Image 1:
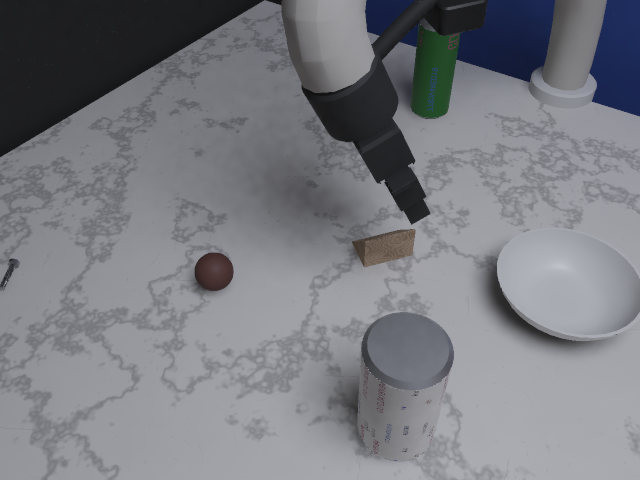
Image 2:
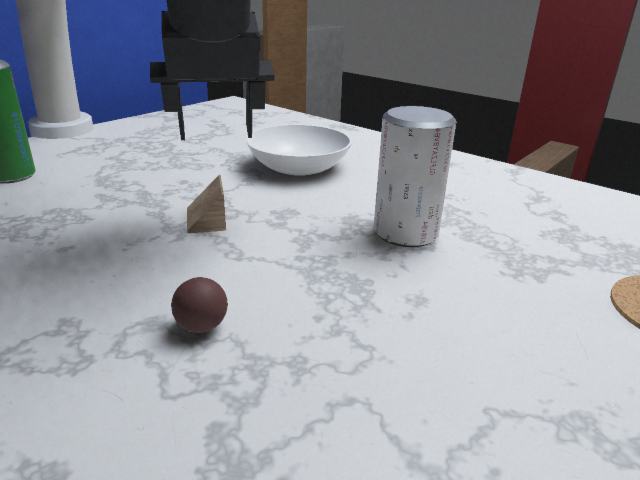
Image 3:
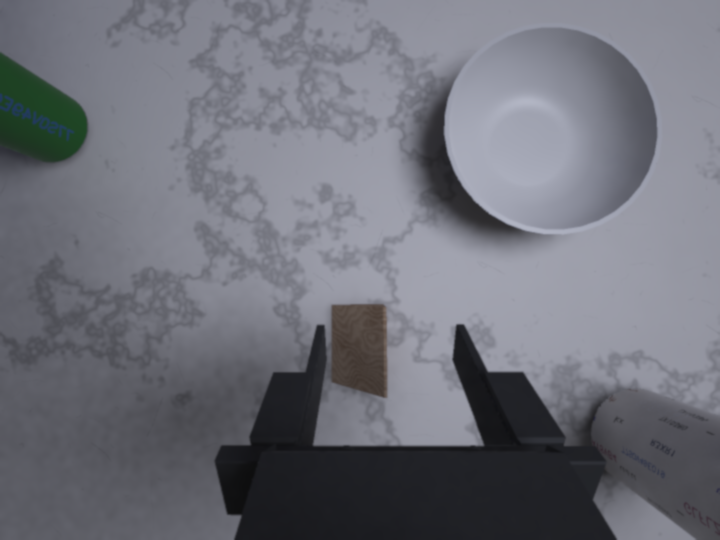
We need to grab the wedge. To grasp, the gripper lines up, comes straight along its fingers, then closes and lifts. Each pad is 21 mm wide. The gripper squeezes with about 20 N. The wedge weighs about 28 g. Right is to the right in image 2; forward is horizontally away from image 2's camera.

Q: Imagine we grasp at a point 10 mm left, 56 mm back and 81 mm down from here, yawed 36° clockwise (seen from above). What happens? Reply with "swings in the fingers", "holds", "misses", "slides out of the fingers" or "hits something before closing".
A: slides out of the fingers
